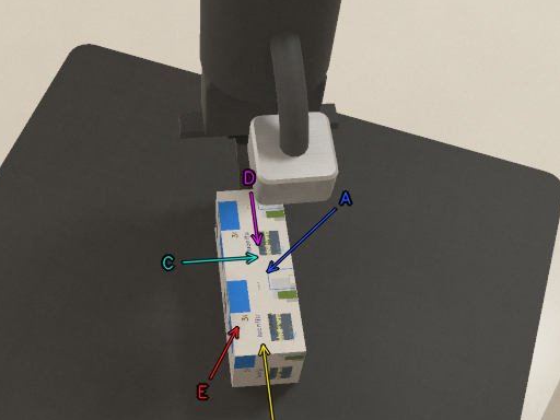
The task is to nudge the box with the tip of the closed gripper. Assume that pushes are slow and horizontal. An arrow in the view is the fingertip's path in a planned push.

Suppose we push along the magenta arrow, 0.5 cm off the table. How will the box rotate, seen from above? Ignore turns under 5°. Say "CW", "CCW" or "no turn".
no turn
